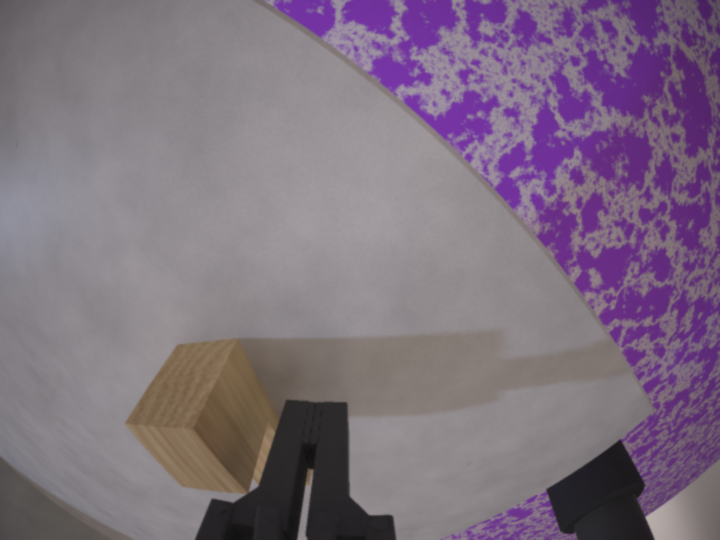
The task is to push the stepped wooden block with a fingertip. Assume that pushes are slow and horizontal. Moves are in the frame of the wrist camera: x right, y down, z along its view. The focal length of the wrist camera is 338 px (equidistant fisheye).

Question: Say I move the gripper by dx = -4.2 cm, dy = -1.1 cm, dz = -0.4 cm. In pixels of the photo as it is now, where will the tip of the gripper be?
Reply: (210, 387)

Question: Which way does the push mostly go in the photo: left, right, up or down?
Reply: left

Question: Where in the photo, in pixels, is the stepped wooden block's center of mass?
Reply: (222, 426)

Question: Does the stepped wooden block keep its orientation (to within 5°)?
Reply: No
